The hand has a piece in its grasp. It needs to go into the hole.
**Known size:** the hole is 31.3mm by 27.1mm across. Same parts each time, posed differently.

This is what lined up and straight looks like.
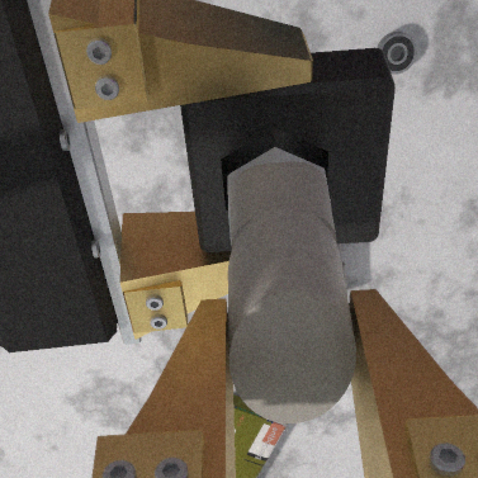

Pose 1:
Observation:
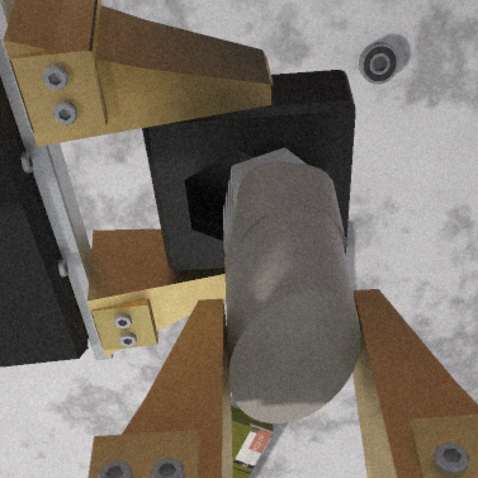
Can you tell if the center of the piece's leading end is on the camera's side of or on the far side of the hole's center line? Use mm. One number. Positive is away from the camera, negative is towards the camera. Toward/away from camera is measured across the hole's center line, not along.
-2.9
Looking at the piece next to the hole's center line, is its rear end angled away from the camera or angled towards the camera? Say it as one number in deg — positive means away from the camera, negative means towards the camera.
0.0
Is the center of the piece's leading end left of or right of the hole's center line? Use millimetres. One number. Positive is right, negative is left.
8.7
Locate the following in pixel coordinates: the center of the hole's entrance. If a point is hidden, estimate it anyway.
[239, 202]
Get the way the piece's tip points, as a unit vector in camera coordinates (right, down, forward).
[-0.03, -0.76, 0.65]

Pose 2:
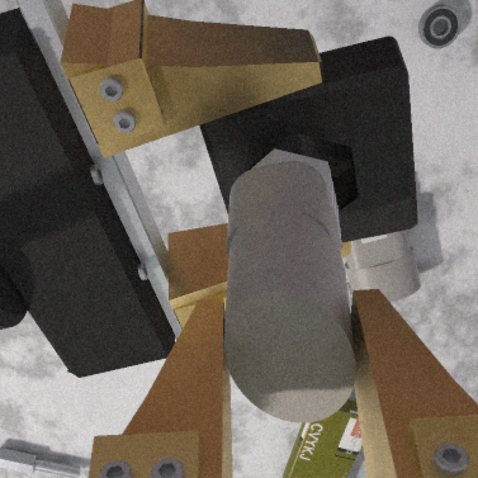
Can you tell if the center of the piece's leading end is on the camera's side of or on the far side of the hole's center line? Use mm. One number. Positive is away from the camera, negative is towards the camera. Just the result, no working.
-2.2
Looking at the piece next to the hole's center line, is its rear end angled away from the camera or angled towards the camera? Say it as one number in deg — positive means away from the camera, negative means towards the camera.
-0.5
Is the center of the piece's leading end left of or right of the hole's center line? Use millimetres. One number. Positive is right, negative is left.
-4.6
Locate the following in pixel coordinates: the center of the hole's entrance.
[303, 183]
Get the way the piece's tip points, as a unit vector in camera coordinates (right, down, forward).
[0.04, -0.75, 0.66]

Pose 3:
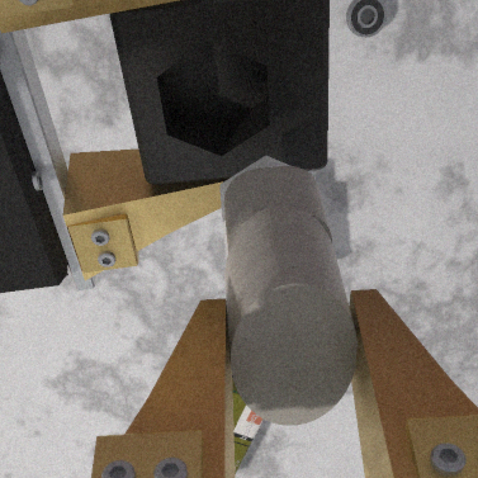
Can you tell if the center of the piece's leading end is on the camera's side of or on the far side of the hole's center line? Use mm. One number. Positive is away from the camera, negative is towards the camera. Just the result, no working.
19.7
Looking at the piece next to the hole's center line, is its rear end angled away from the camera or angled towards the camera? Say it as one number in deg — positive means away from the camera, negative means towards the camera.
-2.4
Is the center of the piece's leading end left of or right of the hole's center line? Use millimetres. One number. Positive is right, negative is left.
11.8
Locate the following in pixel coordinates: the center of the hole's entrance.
[215, 101]
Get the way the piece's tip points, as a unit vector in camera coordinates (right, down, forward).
[-0.06, -0.71, 0.70]

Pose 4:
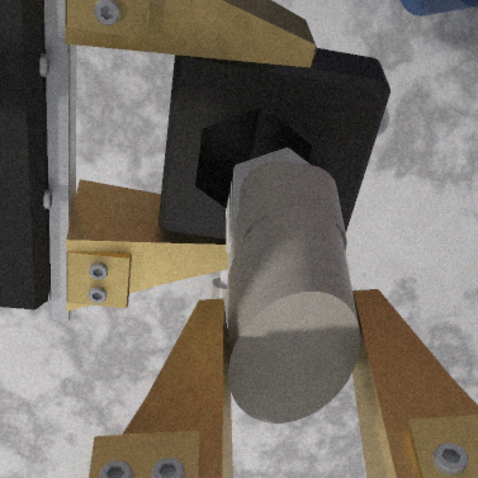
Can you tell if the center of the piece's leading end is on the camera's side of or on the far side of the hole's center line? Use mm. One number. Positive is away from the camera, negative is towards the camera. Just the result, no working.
6.7
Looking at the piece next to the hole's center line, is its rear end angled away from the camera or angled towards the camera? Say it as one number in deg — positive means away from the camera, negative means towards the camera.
6.6
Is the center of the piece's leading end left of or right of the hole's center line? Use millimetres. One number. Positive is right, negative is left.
5.8
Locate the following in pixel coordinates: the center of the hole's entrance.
[252, 166]
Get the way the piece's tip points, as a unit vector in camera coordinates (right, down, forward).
[-0.02, -0.76, 0.65]
